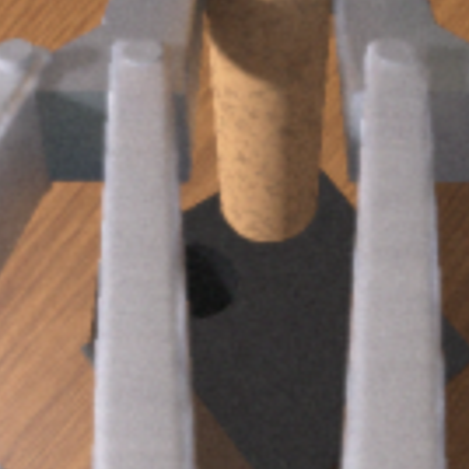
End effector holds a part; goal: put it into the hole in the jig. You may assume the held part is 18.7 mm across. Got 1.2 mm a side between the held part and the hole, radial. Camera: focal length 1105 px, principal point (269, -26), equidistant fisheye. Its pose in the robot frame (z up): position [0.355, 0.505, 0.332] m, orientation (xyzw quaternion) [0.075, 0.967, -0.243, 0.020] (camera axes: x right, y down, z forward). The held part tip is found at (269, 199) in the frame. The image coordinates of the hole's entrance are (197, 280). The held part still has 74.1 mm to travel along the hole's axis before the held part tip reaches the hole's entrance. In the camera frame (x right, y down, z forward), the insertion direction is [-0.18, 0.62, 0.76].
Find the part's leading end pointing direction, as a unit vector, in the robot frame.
[0.10, 0.18, -0.98]
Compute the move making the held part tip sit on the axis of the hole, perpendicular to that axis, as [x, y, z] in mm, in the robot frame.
[3.2, -13.8, -1.3]
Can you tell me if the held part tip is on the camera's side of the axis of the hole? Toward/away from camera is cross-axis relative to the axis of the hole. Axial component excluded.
Yes
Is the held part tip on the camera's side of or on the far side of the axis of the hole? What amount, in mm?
Camera's side, 11.3 mm
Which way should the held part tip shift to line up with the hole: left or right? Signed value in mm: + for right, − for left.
-8.7
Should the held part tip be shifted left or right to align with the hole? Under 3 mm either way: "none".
Left
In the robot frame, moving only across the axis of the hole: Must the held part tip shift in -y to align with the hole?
Yes
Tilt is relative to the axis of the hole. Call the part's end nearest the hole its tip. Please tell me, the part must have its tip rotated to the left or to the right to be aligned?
To the left.
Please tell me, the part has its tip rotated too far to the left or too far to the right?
Too far to the right.
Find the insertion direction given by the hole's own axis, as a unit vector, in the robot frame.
[0.28, 0.15, -0.95]
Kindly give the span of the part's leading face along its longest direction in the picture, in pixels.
96 px
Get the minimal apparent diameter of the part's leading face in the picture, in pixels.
84 px
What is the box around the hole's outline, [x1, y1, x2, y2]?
[157, 244, 238, 317]
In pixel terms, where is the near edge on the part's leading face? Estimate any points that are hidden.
(255, 240)
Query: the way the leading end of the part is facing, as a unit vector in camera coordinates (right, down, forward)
[0.00, 0.63, 0.77]
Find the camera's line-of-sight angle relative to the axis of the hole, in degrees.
24°
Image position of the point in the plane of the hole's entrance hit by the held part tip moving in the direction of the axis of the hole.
(216, 329)
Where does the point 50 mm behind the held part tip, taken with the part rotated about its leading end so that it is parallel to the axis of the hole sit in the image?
(326, 56)
